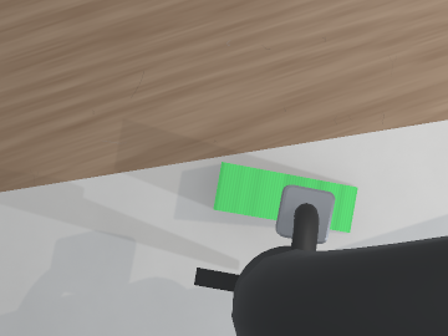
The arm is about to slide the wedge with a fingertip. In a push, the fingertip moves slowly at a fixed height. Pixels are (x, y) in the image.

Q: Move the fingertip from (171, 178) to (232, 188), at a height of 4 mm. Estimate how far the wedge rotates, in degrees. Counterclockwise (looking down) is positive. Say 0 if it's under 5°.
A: 0

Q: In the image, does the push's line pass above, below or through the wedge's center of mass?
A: Through it

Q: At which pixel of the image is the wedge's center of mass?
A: (267, 194)

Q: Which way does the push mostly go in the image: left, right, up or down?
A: right
